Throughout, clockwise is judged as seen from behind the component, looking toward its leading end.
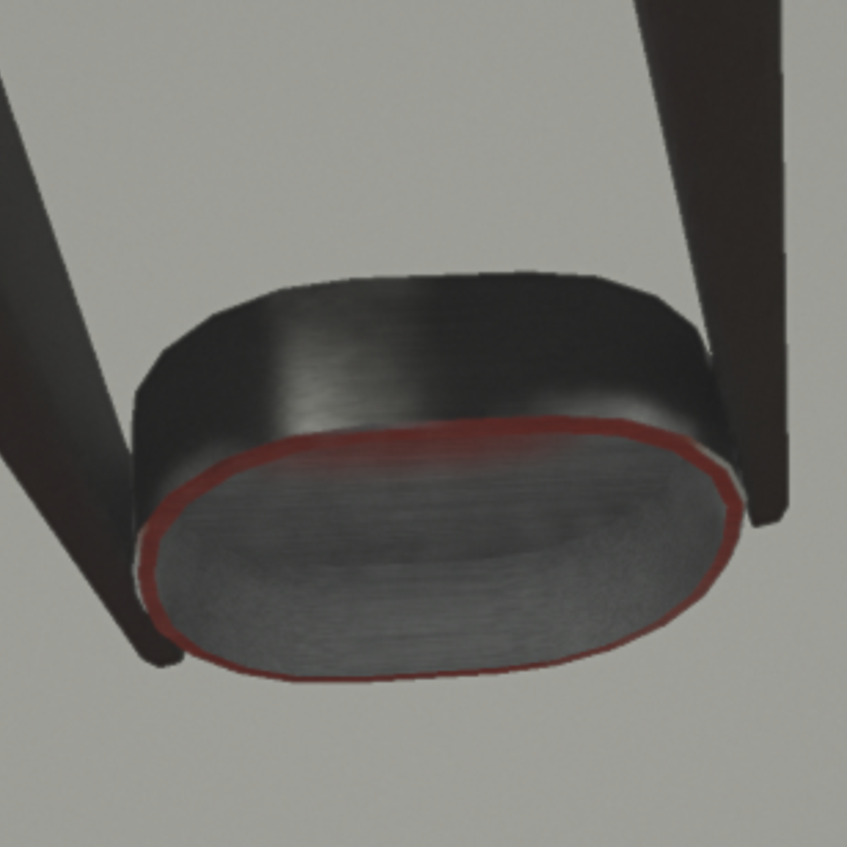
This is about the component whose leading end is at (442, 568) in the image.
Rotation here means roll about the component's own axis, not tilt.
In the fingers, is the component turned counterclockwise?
yes
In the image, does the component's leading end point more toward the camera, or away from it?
toward
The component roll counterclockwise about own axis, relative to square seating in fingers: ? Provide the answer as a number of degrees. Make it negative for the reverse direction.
18
